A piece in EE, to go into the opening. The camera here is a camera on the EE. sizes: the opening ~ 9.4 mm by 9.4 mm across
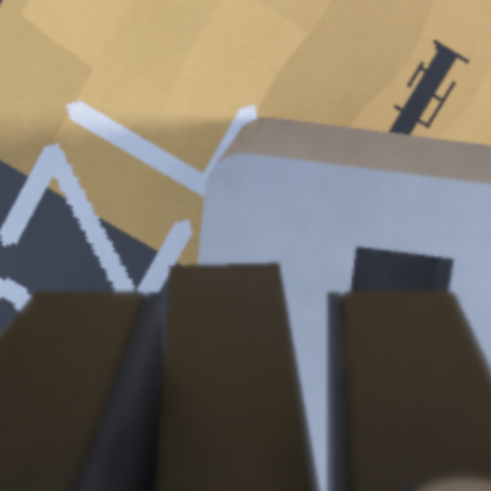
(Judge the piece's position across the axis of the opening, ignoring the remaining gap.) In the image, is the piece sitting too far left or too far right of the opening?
Left
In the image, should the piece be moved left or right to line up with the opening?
Right
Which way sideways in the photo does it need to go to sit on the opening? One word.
right
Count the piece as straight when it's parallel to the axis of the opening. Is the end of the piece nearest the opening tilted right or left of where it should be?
left
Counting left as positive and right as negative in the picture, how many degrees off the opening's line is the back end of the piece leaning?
-7°
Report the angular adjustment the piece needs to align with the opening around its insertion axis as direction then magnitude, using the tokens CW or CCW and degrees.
CW 7
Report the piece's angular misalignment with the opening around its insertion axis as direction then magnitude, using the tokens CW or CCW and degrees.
CCW 7
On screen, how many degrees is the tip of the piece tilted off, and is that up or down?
6°, up
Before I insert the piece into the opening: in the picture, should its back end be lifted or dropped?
Lifted
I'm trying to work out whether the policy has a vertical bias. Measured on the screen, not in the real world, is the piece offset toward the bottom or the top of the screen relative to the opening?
Top
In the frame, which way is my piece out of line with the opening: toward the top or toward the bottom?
top
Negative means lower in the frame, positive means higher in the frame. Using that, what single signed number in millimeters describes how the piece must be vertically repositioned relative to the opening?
-3 mm
